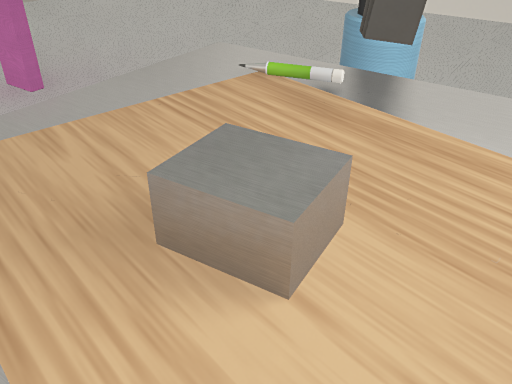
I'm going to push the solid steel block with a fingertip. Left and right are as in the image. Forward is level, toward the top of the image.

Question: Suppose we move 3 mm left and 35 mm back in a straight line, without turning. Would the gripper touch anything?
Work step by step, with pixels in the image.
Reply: Path of the gripper's tip: [385, 37] to [400, 63]
Height above the table: 80 mm to 80 mm
Nothing is in the way.
Answer: No.
